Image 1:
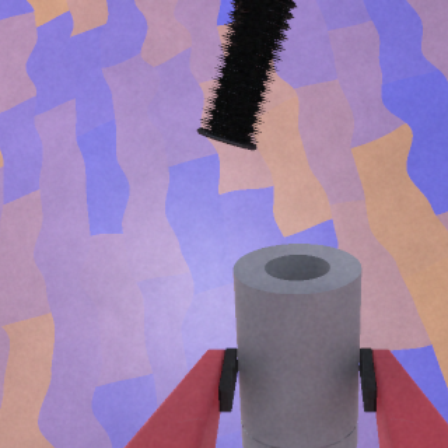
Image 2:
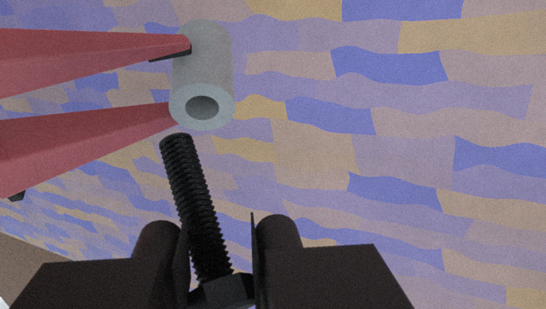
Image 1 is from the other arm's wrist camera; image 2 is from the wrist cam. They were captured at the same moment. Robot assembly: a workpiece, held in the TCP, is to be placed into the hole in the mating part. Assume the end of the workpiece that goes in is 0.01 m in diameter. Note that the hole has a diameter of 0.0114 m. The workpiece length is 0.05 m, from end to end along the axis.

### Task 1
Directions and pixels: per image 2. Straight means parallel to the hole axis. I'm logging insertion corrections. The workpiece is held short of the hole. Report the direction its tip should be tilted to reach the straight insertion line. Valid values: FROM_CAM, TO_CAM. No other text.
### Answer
FROM_CAM
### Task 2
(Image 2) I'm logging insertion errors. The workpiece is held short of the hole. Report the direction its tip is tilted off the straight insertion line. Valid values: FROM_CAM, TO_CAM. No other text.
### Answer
TO_CAM
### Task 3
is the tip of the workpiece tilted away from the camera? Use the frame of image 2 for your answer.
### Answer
no
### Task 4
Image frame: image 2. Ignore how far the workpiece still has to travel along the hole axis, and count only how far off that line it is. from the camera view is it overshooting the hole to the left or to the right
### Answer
to the left
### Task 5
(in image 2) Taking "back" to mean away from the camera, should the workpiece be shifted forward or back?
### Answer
back
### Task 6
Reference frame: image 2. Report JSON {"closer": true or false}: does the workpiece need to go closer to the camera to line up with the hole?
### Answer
{"closer": false}
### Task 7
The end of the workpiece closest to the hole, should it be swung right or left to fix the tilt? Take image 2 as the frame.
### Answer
It should be swung right.
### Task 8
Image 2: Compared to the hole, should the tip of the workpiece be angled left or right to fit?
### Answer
Right.
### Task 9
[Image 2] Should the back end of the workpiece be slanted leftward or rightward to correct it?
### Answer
It should be slanted leftward.
